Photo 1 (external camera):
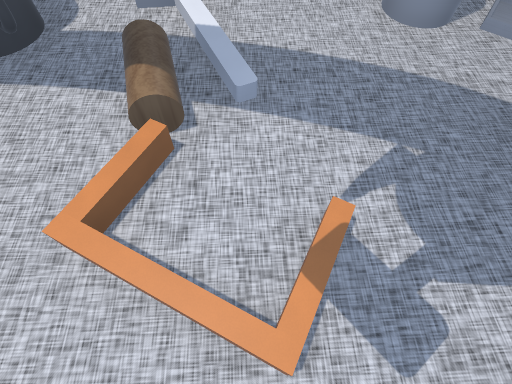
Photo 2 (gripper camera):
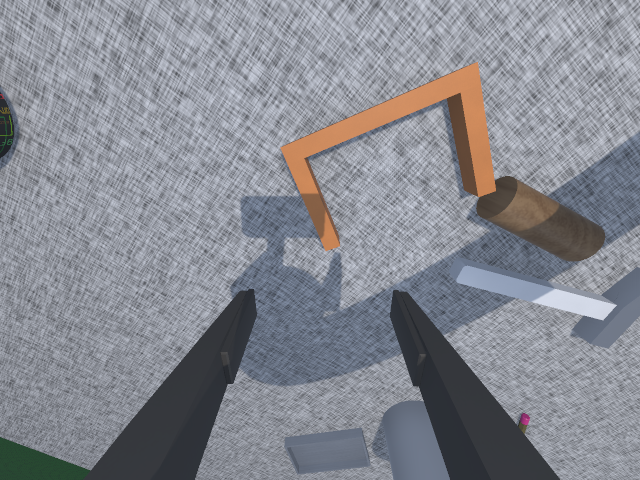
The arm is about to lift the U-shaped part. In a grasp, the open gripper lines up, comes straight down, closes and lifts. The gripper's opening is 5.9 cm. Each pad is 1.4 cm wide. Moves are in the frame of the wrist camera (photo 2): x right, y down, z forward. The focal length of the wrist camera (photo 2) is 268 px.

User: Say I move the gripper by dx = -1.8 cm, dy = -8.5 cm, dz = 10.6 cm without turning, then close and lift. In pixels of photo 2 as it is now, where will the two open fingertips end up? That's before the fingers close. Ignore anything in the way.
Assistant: [264, 171] and [335, 171]

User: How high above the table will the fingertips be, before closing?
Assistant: 1.4 cm

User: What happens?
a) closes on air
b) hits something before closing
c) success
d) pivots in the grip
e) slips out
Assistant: c

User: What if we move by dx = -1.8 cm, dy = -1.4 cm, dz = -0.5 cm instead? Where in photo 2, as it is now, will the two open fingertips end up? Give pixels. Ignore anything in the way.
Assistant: [209, 270] and [350, 271]

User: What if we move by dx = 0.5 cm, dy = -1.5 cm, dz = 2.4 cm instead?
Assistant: [276, 263] and [387, 263]

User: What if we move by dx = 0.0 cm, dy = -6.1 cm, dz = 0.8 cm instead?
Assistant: [259, 167] and [386, 167]

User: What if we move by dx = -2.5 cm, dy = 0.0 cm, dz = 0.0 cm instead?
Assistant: [198, 301] and [333, 303]
